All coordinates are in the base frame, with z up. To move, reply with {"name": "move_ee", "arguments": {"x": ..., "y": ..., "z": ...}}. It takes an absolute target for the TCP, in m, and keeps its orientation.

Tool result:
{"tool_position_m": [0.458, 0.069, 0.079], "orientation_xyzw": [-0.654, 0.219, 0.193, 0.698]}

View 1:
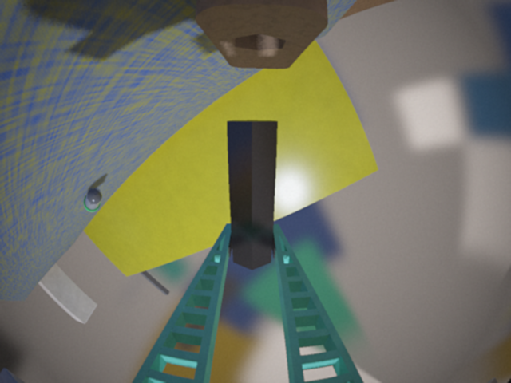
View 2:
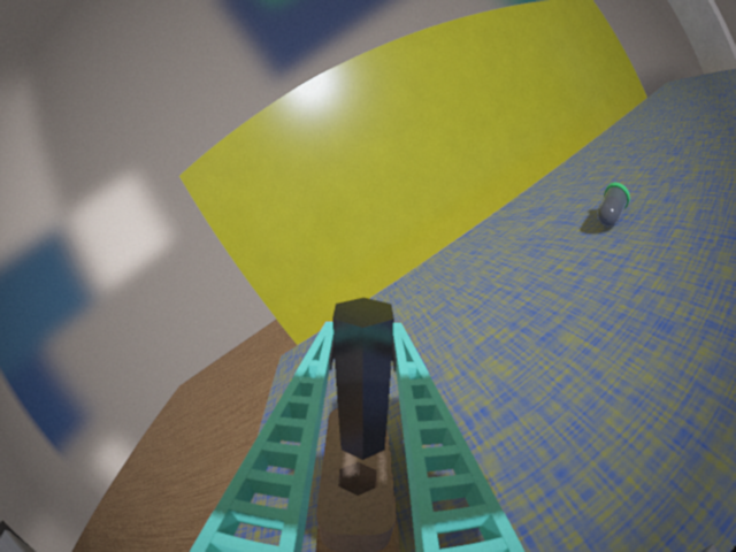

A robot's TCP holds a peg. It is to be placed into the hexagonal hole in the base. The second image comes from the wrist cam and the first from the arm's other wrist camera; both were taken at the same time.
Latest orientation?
[-0.654, 0.219, 0.193, 0.698]
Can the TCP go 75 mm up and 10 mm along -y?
{"name": "move_ee", "arguments": {"x": 0.458, "y": 0.059, "z": 0.154}}
